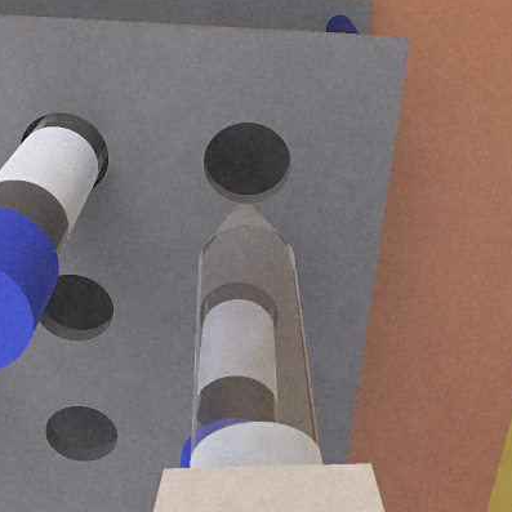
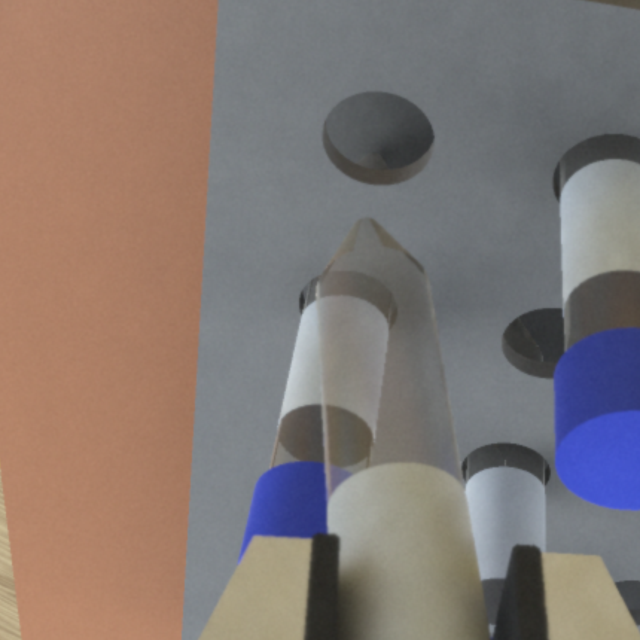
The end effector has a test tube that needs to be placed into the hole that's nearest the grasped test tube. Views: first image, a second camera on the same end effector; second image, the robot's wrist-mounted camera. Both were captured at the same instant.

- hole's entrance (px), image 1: (247, 164)
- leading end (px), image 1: (244, 212)
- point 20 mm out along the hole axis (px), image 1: (246, 224)
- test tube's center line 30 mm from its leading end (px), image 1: (252, 394)
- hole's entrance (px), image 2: (378, 139)
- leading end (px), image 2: (366, 228)
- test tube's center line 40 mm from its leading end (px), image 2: (399, 531)
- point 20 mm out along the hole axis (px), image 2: (359, 249)
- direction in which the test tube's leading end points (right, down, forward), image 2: [-0.05, -0.66, 0.75]
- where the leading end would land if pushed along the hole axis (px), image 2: (380, 142)
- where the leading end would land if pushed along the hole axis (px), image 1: (245, 166)
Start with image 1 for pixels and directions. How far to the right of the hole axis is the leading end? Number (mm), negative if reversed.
0
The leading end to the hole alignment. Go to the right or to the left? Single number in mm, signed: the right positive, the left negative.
0
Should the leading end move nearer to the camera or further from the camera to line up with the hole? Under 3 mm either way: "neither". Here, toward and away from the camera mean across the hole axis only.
neither
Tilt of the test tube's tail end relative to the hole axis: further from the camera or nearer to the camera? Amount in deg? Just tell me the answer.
further, 10°
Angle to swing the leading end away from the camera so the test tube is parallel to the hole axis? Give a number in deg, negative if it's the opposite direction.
10
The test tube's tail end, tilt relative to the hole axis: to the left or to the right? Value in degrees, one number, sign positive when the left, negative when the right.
-2
